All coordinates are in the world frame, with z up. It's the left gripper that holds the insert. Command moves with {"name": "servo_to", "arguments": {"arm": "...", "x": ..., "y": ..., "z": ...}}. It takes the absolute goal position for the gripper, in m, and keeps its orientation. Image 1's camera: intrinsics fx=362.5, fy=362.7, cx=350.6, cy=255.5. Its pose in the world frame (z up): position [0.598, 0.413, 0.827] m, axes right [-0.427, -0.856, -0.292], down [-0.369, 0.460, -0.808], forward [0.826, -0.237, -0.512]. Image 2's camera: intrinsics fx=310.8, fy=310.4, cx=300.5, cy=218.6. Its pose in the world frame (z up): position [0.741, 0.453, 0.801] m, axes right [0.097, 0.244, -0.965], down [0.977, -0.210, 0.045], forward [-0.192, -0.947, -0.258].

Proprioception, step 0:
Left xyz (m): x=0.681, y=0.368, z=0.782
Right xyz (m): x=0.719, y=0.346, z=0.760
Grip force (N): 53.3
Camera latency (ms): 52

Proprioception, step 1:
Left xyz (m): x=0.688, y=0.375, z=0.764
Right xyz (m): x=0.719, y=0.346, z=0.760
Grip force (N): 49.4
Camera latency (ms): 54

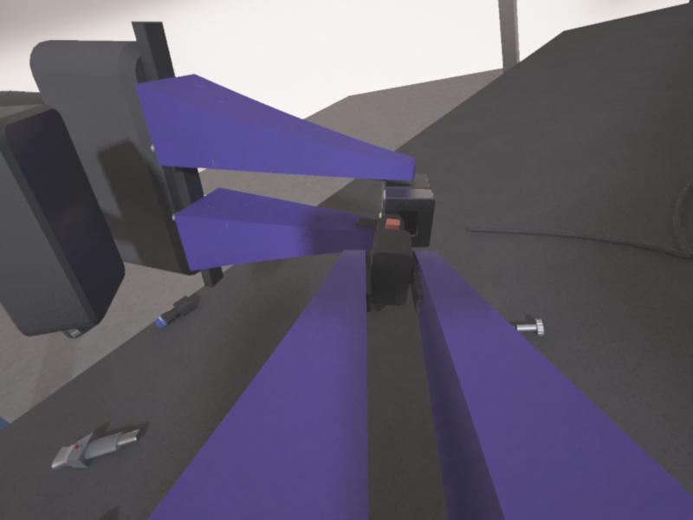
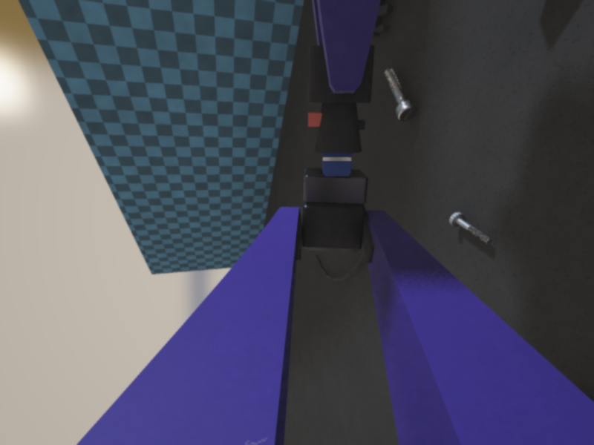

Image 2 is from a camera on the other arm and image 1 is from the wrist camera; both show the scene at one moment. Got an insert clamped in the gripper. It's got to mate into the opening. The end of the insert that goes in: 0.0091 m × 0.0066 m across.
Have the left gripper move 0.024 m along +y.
{"name": "servo_to", "arguments": {"arm": "left", "x": 0.688, "y": 0.399, "z": 0.764}}

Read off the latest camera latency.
54 ms

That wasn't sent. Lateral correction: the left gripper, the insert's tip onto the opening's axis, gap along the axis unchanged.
{"name": "servo_to", "arguments": {"arm": "left", "x": 0.685, "y": 0.369, "z": 0.762}}
